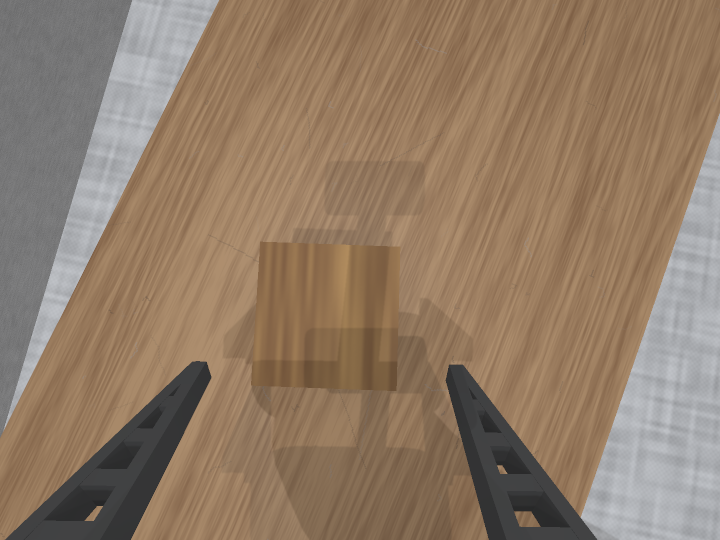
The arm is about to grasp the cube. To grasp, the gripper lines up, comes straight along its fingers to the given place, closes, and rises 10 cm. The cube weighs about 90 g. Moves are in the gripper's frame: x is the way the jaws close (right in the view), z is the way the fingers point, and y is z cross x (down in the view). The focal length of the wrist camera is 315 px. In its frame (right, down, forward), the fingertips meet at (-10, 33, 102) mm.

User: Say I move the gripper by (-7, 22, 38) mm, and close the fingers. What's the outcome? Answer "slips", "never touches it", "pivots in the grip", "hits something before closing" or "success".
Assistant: success
